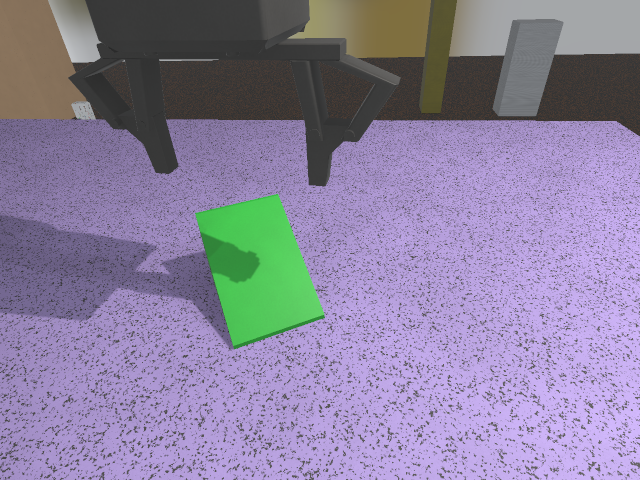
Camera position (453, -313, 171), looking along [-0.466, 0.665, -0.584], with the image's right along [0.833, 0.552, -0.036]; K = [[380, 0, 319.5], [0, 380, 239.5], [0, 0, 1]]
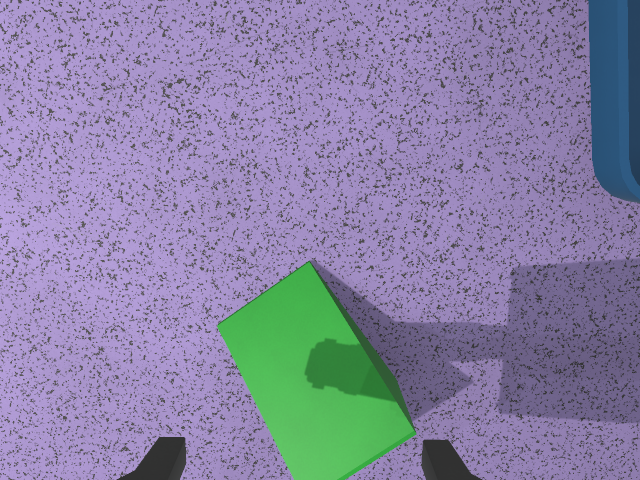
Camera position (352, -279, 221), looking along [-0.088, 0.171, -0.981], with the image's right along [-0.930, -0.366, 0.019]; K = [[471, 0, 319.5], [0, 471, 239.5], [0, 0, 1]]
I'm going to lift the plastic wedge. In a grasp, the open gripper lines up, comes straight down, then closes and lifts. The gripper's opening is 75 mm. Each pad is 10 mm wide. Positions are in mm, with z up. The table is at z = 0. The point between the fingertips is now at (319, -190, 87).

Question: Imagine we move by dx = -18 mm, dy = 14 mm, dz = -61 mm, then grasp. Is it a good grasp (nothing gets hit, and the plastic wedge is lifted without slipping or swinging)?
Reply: No

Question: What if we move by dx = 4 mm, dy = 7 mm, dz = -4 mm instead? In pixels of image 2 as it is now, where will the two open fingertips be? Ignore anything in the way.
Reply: (170, 456) and (399, 458)

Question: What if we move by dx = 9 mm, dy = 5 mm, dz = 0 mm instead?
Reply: (155, 454) and (391, 456)
